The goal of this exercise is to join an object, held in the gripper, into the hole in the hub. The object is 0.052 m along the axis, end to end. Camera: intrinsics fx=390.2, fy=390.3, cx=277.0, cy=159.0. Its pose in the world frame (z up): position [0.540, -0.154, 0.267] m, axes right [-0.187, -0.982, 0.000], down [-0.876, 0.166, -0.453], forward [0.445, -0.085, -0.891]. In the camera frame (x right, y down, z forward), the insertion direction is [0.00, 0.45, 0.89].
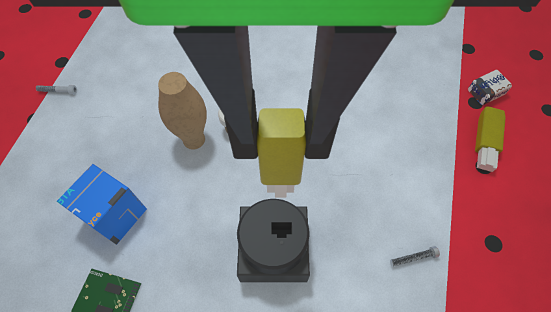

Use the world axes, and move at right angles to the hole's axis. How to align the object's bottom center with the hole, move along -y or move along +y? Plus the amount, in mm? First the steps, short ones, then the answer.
Move right ≈ 1.1 mm, along [-0.21, -0.98, 0.00]
Move to the far side ≈ 1.1 mm, along [0.98, -0.21, 0.00]
y: 1.1 × -0.98 + 1.1 × -0.21 = -1.3 mm
=> 1.3 mm -y

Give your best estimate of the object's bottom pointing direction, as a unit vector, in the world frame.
[0.00, 0.00, -1.00]

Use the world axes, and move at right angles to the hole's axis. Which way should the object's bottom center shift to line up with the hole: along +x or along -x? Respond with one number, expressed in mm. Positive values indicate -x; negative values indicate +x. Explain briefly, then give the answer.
Move right ≈ 1.1 mm, along [-0.21, -0.98, 0.00]
Move to the far side ≈ 1.1 mm, along [0.98, -0.21, 0.00]
x: 1.1 × -0.21 + 1.1 × 0.98 = 0.8 mm
=> -0.8

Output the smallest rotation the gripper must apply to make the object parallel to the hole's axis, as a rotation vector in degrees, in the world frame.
[0, 0, 0]

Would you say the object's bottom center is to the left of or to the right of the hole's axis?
left
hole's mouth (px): [281, 228]
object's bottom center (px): [280, 186]
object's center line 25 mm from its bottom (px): [280, 160]
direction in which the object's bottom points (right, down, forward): [0.00, 0.45, 0.89]
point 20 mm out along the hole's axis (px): [281, 217]
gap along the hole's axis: 66.4 mm
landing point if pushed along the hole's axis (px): [279, 230]
